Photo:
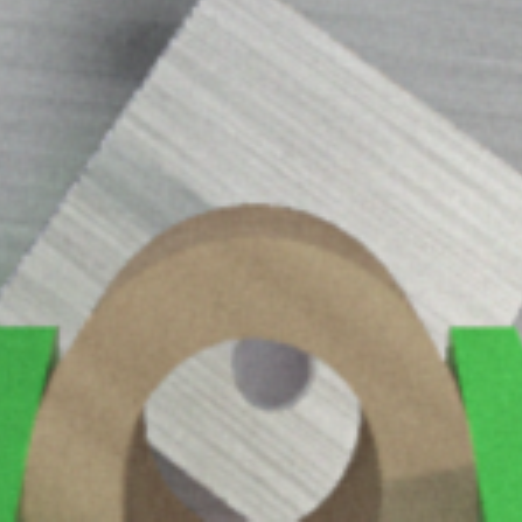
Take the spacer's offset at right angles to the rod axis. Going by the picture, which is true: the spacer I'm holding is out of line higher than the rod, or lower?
lower
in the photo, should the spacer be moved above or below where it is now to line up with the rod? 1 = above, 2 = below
1
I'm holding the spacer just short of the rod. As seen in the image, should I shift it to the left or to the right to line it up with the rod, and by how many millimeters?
To the right, 2 mm
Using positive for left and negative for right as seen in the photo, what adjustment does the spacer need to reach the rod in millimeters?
-2 mm
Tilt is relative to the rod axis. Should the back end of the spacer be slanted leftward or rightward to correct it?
It should be slanted rightward.
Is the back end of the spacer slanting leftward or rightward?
It slants leftward.
